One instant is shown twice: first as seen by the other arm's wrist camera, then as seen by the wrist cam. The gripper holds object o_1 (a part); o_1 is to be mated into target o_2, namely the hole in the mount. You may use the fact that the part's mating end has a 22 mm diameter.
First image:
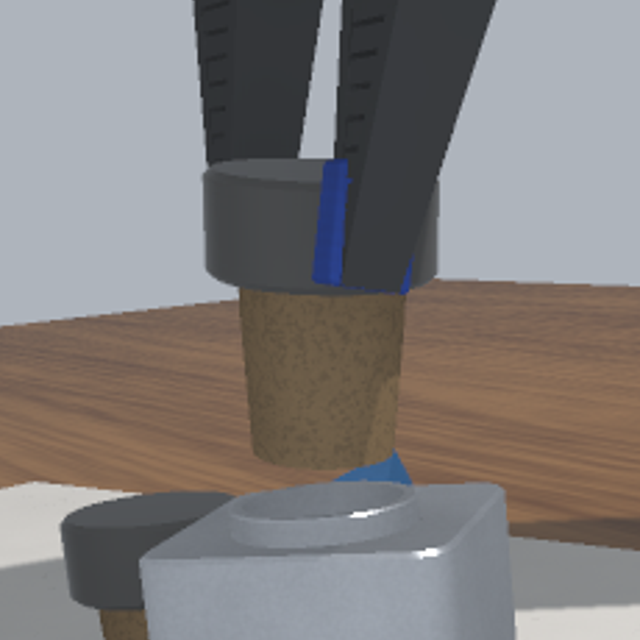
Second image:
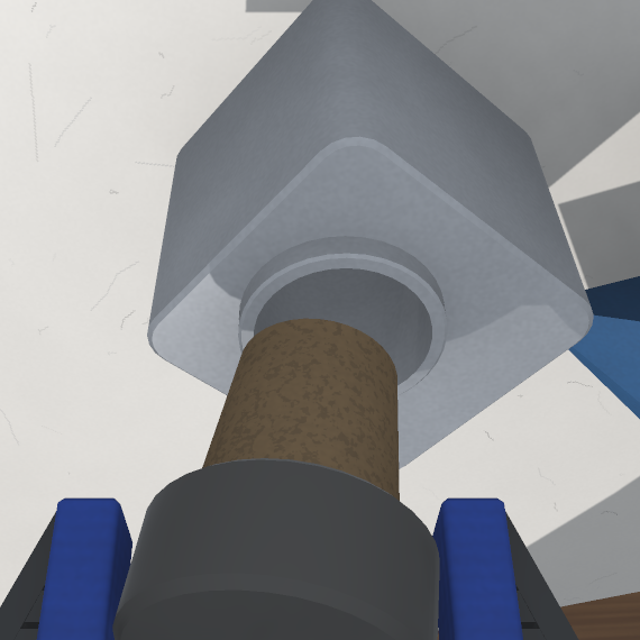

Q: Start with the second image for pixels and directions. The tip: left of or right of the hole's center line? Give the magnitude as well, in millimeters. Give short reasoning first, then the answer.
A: Tip at (317, 376), hole at (342, 338)
Gap along the axis ≈ 7.5 mm
Pushed straight in, it lands at (316, 335)
Its miss has a component of 26.1 px left
Scale that way ≈ 7.83 px/mm
Offset = 26.1 / 7.83 = 3.3 mm
Answer: Left, 3.3 mm
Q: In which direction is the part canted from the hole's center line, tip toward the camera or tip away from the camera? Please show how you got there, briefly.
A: If it were straight, the part would be seen about 44° from end-on
It's seen about 47° from end-on
Its rear end leans 47 - 44 = 3° away from the camera, so its tip points toward the camera
Answer: Toward
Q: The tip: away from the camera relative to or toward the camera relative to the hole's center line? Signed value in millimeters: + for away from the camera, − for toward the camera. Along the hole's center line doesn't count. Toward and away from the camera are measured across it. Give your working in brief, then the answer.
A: The second image: tip at (317, 376), hole at (342, 338)
The first image: tip at (323, 450), hole at (323, 499)
Let g be the gap along the axis, d the offset away from the second image's camera, and s the offset to the right in the second image
s ≈ -3.3 mm
In the second image it looks 4.4 mm out along the axis: 0.67 g + 0.74 d + 0.01 s = 4.4
In the first image it looks 6.7 mm out along the axis: 0.98 g + 0.08 d + 0.17 s = 6.7
Solving: g = 7.5 mm, d = -0.8 mm
Answer: -0.8
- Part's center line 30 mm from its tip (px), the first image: (322, 233)
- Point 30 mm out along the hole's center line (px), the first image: (301, 286)
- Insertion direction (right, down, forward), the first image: [0.07, 0.97, 0.24]
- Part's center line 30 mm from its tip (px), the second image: (282, 595)
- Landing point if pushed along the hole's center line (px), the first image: (329, 503)
